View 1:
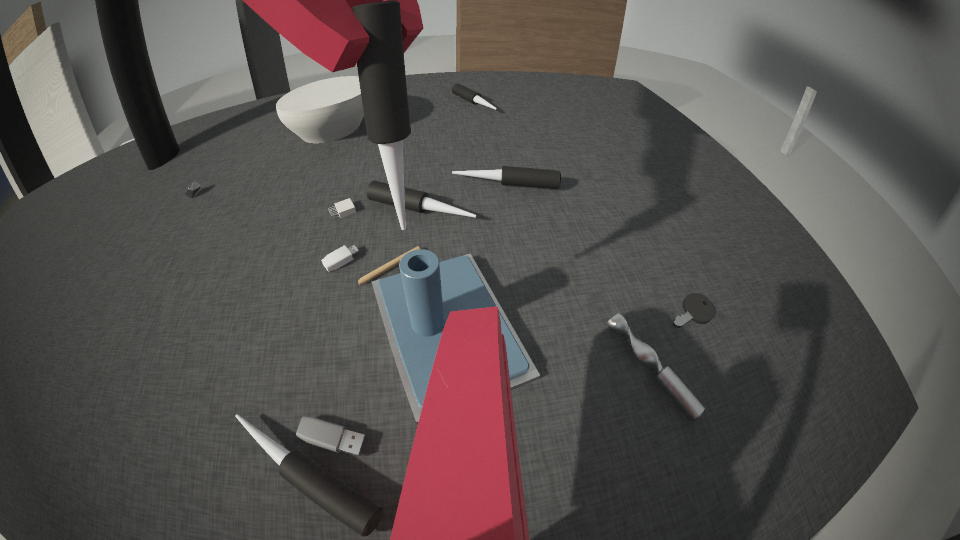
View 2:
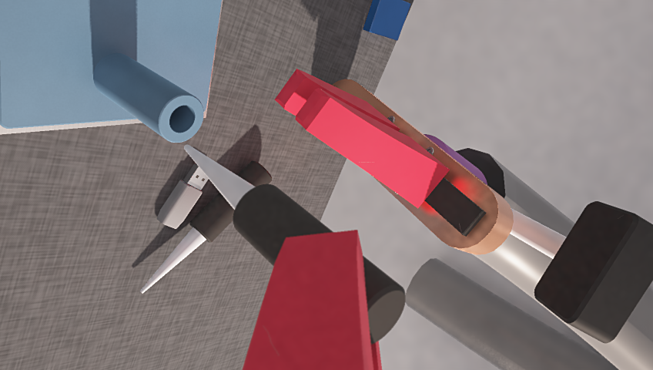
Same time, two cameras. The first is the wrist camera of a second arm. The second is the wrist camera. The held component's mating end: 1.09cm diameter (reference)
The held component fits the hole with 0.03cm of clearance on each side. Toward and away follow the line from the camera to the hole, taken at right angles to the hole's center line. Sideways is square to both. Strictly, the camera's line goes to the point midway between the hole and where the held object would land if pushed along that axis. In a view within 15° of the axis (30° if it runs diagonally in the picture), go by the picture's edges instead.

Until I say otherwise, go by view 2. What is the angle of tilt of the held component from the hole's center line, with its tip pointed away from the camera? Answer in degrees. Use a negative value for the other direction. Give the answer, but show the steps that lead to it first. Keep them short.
If it were straight, the held component would be seen about 42° from end-on
It's seen about 37° from end-on
Its tail end leans 42 - 37 = 5° toward the camera, so its tip points away from the camera
=> 5
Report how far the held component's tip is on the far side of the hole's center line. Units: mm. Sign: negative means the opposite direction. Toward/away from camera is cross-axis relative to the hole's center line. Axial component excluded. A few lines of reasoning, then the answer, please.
View 2: tip at [186, 147], hole at [182, 119]
View 1: tip at [403, 228], hole at [419, 262]
Let g be the gap along the axis, d the offset away from view 2's camera, and s the offset downward in view 2
s ≈ 7.8 mm
In view 2 it looks 6.6 mm out along the axis: 0.64 g + 0.77 d - 0.02 s = 6.6
In view 1 it looks 17.2 mm out along the axis: 0.7 g - 0.66 d + 0.28 s = 17.2
Solving: g = 16.7 mm, d = -5.1 mm
=> -5.1
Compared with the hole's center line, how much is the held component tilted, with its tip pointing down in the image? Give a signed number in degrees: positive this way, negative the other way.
-4
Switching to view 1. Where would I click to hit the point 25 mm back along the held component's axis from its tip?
[396, 182]
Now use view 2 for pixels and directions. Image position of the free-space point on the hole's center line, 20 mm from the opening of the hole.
[212, 139]
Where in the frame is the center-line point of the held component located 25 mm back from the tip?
[221, 177]
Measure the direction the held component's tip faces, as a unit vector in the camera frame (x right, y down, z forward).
[-0.64, -0.45, 0.62]
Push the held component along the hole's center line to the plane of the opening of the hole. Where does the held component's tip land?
[161, 129]
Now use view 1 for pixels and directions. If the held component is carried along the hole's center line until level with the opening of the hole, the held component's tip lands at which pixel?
[407, 253]
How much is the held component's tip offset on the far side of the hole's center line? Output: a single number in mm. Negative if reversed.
7.8
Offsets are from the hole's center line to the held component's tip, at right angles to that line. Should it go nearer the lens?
Yes
